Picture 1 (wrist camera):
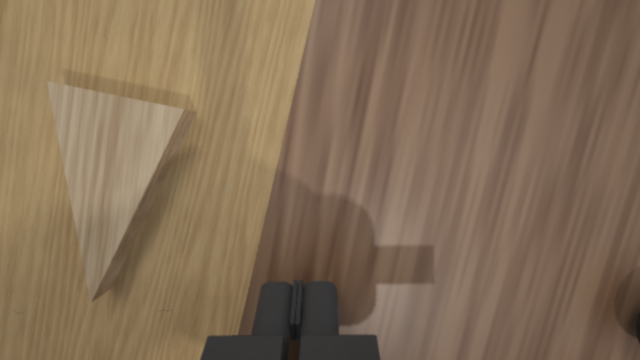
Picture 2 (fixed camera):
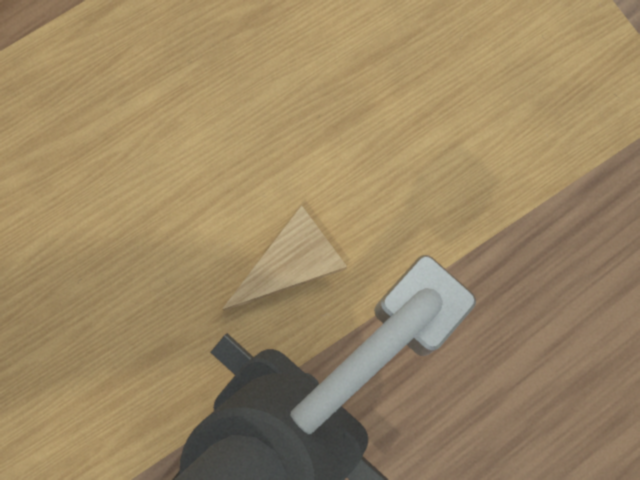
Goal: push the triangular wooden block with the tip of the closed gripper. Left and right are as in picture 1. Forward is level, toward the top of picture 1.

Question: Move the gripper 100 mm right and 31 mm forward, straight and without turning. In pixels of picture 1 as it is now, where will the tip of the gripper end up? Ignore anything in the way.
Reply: (557, 212)

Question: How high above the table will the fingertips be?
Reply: 7 mm

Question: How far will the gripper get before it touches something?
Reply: All the way

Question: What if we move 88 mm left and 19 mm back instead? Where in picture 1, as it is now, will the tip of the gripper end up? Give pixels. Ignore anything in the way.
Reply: (84, 330)
